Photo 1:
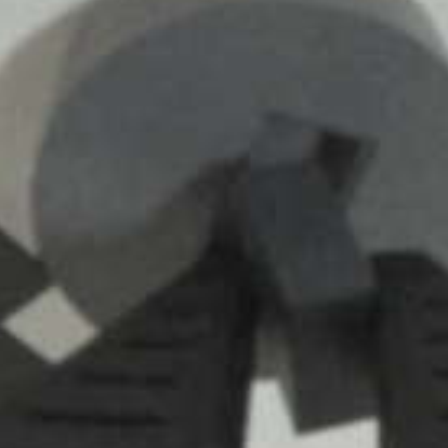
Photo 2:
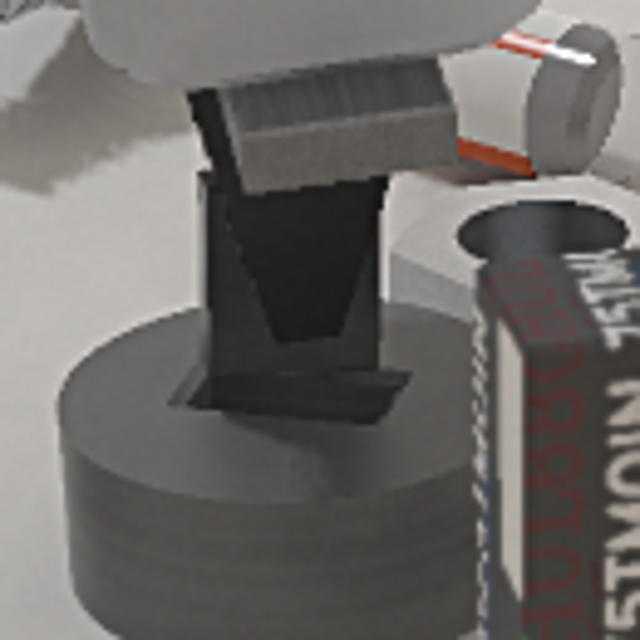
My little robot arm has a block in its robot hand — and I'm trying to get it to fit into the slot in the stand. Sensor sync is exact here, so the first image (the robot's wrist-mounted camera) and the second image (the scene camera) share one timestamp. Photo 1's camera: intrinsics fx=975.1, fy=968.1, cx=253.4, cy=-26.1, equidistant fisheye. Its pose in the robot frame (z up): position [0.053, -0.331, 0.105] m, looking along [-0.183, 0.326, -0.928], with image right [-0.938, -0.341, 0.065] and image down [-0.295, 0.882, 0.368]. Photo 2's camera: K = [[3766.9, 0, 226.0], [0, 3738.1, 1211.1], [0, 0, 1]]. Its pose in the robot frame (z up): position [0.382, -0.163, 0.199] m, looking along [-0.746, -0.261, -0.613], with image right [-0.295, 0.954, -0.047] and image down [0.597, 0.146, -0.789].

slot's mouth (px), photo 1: x=279, y=214
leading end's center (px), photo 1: x=281, y=231
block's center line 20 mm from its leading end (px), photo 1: x=334, y=366
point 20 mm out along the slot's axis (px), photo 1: x=298, y=341
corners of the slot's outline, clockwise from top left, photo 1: x=265, y=119, x=366, y=147, x=291, y=297, x=198, y=276
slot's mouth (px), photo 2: x=290, y=388
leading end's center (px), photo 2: x=289, y=364
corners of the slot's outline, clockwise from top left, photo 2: x=210, y=358, x=399, y=375, x=372, y=420, x=179, y=402
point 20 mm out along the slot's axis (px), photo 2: x=283, y=213
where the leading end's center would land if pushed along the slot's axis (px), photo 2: x=290, y=389
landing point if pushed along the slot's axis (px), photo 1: x=279, y=215
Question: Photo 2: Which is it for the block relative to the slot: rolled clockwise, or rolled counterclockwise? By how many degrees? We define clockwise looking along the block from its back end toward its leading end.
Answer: counterclockwise, 24.4°
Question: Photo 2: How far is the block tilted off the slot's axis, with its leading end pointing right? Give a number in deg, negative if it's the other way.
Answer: -2.2
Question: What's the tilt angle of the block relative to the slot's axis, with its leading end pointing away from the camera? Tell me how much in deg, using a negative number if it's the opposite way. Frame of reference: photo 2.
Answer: -8.6
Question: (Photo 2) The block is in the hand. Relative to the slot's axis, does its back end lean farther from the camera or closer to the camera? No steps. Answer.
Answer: farther
